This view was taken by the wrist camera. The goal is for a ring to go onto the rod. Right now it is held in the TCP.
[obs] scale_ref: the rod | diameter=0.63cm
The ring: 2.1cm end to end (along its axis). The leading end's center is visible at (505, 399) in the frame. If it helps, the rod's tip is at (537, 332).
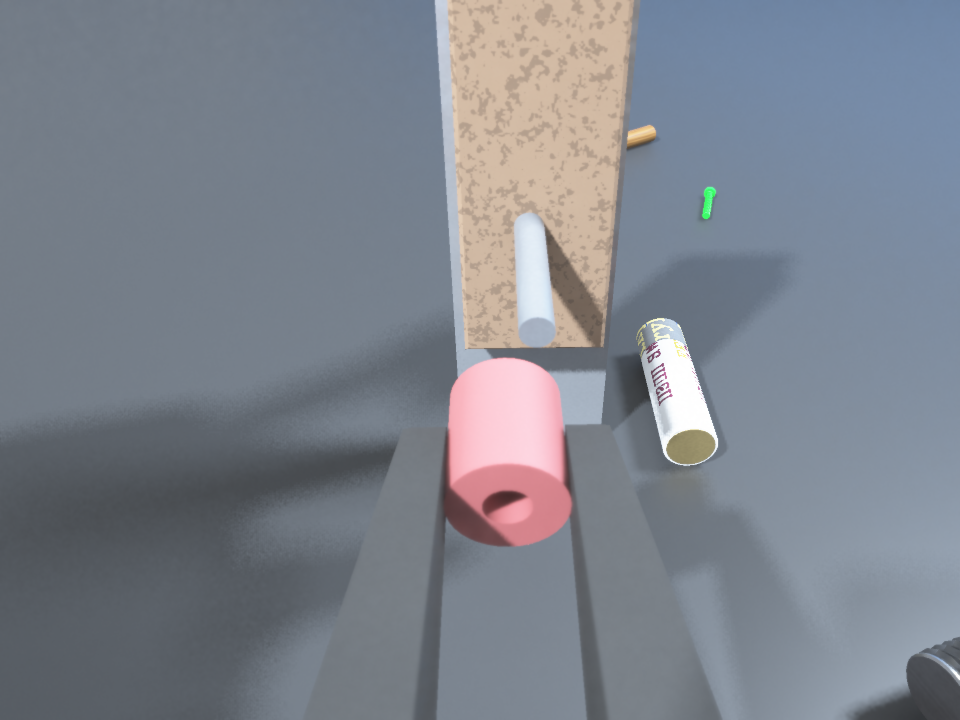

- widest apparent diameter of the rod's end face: 37 px
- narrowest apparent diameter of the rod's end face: 30 px
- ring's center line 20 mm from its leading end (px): (507, 499)
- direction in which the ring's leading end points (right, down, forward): [0.01, -0.63, 0.78]
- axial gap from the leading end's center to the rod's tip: 1.42 cm
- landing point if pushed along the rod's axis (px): (504, 345)
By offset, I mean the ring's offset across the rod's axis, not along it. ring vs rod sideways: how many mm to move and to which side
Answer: 5.7 mm, right
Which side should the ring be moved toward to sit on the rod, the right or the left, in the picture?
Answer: right
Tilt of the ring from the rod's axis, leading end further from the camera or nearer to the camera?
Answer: nearer
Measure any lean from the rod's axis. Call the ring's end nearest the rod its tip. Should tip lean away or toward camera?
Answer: away
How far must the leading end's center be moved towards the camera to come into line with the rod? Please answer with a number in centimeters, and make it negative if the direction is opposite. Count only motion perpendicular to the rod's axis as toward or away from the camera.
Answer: 0.23
